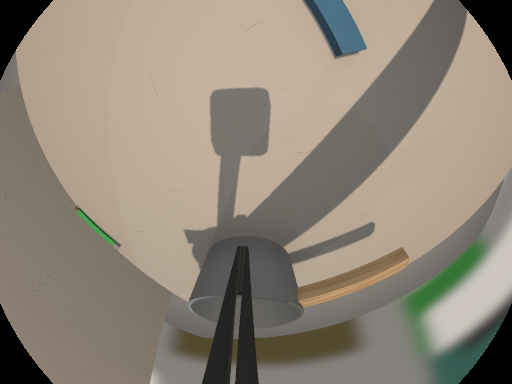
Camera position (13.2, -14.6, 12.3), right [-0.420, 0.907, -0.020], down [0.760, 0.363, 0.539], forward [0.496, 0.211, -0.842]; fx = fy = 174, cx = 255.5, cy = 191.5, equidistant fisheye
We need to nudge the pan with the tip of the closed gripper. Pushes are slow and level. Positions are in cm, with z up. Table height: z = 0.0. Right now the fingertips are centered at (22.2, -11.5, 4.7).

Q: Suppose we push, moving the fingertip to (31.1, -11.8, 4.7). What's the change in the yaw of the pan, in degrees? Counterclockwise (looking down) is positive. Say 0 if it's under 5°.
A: 37

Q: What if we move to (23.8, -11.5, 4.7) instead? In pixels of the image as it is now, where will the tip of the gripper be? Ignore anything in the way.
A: (235, 260)

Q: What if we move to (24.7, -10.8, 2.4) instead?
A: (242, 246)

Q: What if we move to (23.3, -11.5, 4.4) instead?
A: (237, 253)

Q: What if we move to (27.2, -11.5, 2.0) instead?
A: (226, 254)

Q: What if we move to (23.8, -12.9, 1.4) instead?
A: (225, 223)

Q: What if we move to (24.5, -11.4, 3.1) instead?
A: (235, 248)

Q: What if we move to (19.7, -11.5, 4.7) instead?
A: (258, 224)

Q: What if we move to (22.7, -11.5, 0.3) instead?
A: (244, 212)
